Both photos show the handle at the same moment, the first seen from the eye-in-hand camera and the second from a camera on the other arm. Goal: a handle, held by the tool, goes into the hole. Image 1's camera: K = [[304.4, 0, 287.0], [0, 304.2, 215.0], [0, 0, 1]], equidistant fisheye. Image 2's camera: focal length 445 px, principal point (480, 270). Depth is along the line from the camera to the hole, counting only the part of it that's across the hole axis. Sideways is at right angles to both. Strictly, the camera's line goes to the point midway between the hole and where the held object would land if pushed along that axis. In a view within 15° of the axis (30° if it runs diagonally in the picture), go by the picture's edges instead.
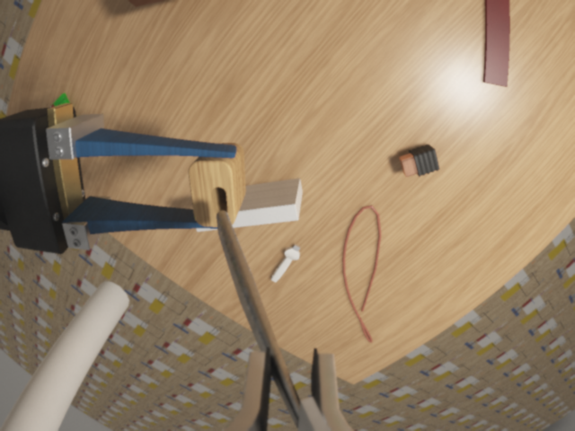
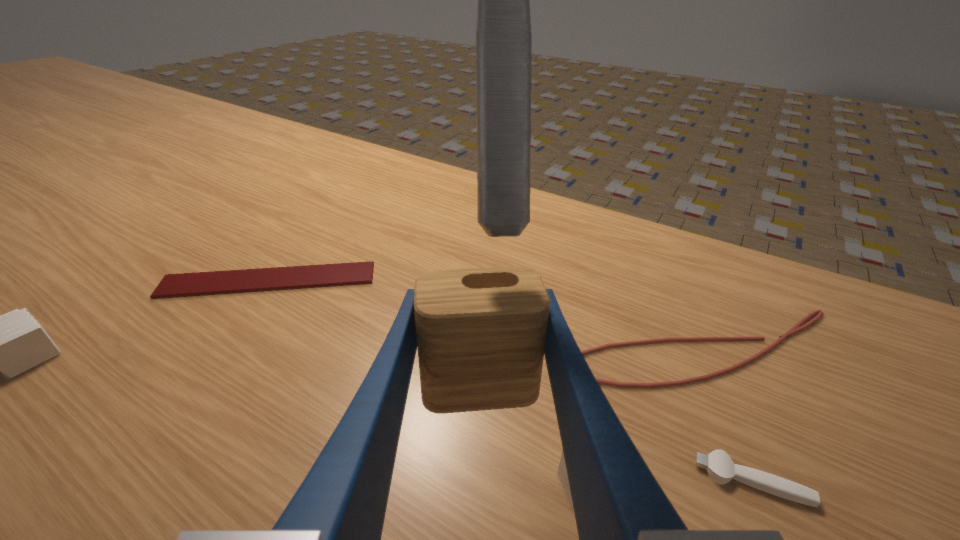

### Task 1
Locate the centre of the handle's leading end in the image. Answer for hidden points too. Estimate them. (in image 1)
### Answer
(221, 220)

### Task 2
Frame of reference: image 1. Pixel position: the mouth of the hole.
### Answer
(219, 202)

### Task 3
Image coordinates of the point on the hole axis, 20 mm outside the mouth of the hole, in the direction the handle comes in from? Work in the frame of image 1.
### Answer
(210, 220)

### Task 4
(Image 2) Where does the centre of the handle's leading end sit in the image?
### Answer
(503, 235)

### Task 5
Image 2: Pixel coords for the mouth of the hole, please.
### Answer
(490, 280)

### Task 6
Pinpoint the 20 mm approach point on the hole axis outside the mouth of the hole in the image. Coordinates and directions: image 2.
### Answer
(492, 217)

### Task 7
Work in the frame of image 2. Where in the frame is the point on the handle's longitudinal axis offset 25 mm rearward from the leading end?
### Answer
(503, 144)

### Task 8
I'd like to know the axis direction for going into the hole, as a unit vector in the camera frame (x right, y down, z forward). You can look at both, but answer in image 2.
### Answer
[-0.01, 0.85, 0.53]

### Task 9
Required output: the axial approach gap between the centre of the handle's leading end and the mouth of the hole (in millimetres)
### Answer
12.5

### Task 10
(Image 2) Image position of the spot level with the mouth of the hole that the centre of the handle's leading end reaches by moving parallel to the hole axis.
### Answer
(502, 273)

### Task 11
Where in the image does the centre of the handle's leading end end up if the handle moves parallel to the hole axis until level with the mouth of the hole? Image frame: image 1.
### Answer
(226, 209)

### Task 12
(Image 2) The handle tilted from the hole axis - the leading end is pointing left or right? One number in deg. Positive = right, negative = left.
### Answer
2

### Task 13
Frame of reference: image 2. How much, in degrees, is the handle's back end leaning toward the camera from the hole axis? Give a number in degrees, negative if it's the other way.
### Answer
-22

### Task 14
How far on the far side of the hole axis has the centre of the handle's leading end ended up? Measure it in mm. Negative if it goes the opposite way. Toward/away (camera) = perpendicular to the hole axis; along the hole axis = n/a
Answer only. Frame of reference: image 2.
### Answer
4.0

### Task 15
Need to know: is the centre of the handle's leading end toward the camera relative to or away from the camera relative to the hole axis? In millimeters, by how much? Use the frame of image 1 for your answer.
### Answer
1.9 mm away

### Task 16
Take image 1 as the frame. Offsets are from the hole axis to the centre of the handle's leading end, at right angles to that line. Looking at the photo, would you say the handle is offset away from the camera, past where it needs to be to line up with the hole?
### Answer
Yes
